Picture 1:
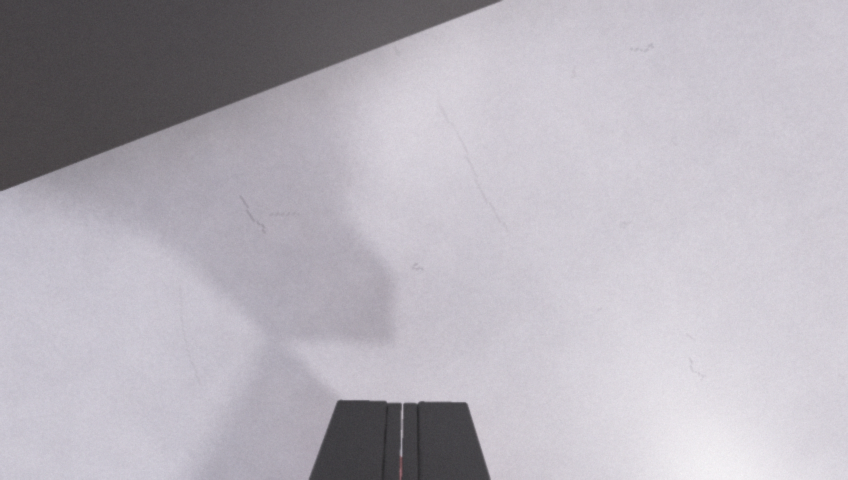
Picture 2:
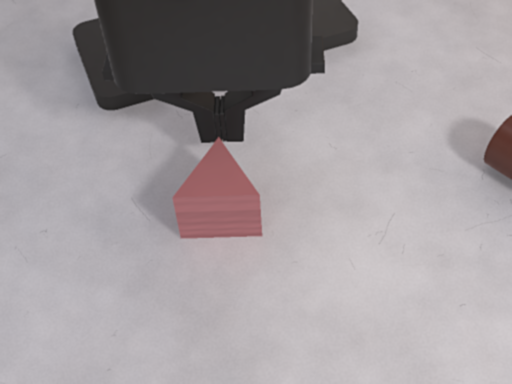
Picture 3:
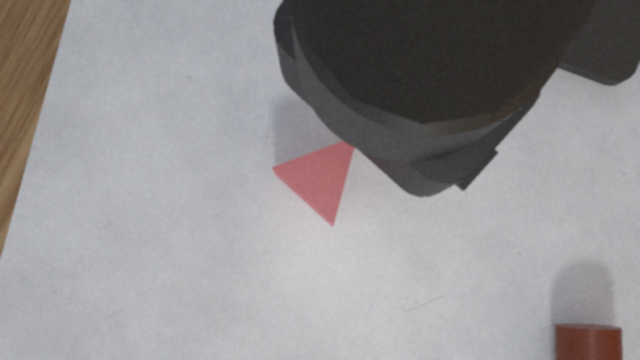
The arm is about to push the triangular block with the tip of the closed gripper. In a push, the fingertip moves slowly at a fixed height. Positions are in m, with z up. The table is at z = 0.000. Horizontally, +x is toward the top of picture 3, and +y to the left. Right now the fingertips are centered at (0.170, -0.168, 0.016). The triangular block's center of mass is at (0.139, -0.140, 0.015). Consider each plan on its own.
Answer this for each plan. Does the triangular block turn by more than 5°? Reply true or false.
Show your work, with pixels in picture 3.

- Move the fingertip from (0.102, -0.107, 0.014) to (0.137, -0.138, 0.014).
Center of mass: (320, 179)
Path: (250, 257) to (316, 184)
The line of the push goes through the center of mass.
That leaves almost no lever to turn it.
Answer: false

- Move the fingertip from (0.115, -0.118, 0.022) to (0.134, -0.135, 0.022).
Center of mass: (320, 179)
Path: (273, 228) to (311, 188)
The line of the push goes through the center of mass.
That leaves almost no lever to turn it.
Answer: false
